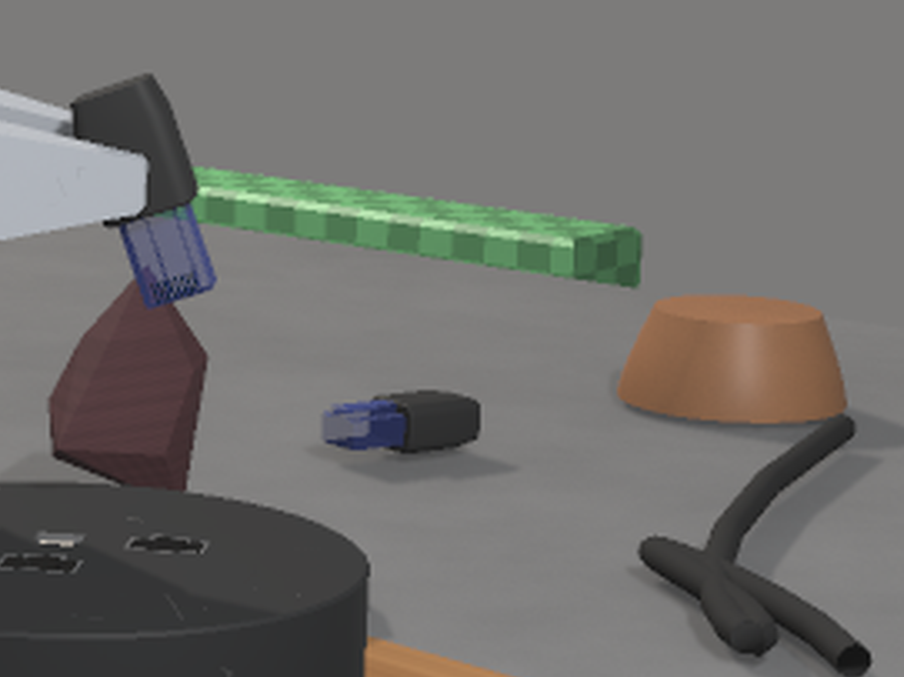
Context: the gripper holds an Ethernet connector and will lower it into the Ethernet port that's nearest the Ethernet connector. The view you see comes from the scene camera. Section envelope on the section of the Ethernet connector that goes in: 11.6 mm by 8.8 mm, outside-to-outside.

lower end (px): (182, 296)
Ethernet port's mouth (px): (166, 545)
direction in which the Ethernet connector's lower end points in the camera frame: [0.32, 0.91, 0.25]
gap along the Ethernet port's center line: 42 mm
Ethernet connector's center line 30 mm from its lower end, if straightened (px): (187, 115)
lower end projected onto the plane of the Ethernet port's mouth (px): (174, 543)

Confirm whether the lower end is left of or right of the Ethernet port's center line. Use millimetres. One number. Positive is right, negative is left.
+1

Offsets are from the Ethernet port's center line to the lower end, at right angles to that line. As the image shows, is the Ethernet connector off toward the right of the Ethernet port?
Yes

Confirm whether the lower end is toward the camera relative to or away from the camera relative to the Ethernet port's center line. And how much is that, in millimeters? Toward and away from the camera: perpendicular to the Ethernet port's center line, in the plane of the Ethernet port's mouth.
Hard to tell from this view: probably between 3 mm toward and 8 mm away. I'd look again from closer, or from another side.

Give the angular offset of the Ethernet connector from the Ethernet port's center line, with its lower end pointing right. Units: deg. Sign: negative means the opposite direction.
+20
